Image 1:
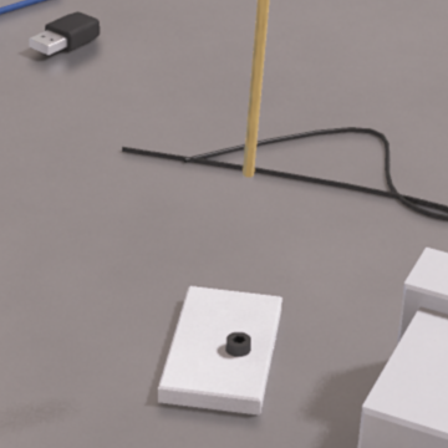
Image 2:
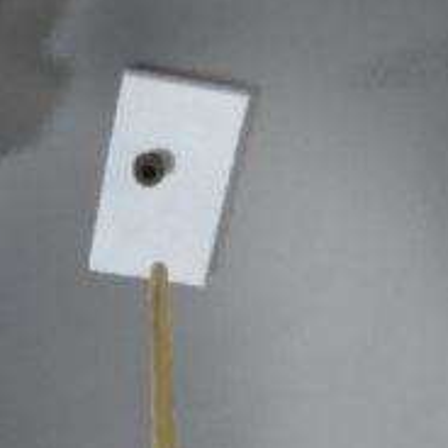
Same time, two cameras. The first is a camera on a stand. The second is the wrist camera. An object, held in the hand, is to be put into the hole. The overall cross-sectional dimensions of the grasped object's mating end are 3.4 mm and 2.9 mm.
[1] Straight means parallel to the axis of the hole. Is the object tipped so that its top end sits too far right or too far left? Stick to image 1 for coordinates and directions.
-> right
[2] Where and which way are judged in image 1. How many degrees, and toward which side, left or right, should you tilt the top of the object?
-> 2 degrees, left
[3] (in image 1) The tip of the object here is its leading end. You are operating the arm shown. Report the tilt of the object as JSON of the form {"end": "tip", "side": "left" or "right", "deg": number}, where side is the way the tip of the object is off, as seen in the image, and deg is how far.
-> {"end": "tip", "side": "left", "deg": 2}
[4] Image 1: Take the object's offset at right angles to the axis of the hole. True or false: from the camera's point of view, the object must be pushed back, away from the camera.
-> True
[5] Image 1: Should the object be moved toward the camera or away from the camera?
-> away from the camera
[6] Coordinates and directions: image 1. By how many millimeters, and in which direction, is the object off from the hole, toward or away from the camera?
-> 2.6 mm toward the camera
